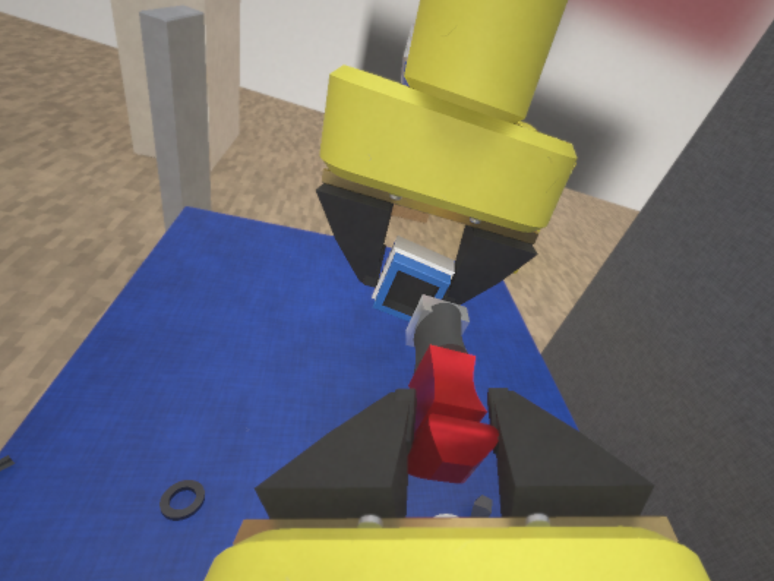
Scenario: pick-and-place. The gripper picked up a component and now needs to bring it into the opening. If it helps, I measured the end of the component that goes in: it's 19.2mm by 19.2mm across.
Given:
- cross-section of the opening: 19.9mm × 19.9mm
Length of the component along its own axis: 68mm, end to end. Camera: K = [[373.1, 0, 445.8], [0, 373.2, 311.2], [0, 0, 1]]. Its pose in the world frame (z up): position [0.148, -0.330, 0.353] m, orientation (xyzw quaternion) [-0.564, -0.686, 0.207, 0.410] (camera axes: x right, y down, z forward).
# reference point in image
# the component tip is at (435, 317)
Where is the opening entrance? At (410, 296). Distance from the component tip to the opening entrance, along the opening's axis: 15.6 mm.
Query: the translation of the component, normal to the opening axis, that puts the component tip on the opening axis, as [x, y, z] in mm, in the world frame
[0.2, -11.4, -3.2]
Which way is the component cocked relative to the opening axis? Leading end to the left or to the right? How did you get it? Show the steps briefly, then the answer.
Leading end at (435, 317)
50 mm back along its center line: (445, 418)
If it were straight, that would be at (431, 409)
The difference has a component of 16.0 px to the right
At about 3.24 px/mm, that's 16.0 / 3.24 = 4.9 mm
Its tail end leans asin(4.9 / 50) = 6° that way, so its leading end points to the left
Final answer: Left
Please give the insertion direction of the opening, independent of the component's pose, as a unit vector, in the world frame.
[-1.00, 0.00, -0.07]
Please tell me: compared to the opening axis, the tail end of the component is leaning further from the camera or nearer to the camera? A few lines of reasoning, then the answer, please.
Leading end at (435, 317)
50 mm back along its center line: (445, 418)
If it were straight, that would be at (431, 409)
The difference has a component of 8.4 px further from the camera
At about 2.23 px/mm, that's 8.4 / 2.23 = 3.8 mm
Its tail end leans asin(3.8 / 50) = 4° that way, so its leading end points nearer to the camera
Final answer: Further
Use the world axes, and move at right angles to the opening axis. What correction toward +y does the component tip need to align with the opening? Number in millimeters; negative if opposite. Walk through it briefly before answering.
Move to the right ≈ -11.8 mm, along [-0.01, 0.98, 0.21]
Move further from the camera ≈ 0.7 mm, along [0.07, 0.21, -0.97]
y: -11.8 × 0.98 + 0.7 × 0.21 = -11.4 mm
Final answer: -11.4
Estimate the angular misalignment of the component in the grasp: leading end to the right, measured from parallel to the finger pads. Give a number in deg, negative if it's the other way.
-5
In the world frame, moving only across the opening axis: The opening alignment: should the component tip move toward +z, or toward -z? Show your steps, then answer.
Move to the right ≈ -11.8 mm, along [-0.01, 0.98, 0.21]
Move further from the camera ≈ 0.7 mm, along [0.07, 0.21, -0.97]
z: -11.8 × 0.21 + 0.7 × -0.97 = -3.2 mm
Final answer: -z
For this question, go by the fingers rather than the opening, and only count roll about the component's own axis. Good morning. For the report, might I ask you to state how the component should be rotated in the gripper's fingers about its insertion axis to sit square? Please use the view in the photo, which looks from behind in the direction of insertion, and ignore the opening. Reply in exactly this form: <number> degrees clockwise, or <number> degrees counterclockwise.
24 degrees counterclockwise
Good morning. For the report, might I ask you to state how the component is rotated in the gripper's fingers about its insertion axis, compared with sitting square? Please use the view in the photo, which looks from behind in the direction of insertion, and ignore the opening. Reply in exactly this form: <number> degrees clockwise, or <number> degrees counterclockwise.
24 degrees clockwise
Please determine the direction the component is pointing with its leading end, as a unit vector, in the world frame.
[-0.99, -0.11, -0.02]
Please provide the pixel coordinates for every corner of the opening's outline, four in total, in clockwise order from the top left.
(397, 269), (439, 287), (421, 320), (381, 305)
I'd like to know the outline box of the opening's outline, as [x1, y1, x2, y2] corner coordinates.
[381, 269, 439, 320]
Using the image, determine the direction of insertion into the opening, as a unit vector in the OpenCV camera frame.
[0.00, -0.55, 0.83]
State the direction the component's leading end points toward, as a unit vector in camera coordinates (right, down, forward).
[-0.09, -0.62, 0.78]
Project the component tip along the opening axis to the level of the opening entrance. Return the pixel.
(436, 297)
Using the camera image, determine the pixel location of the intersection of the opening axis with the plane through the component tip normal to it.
(407, 315)
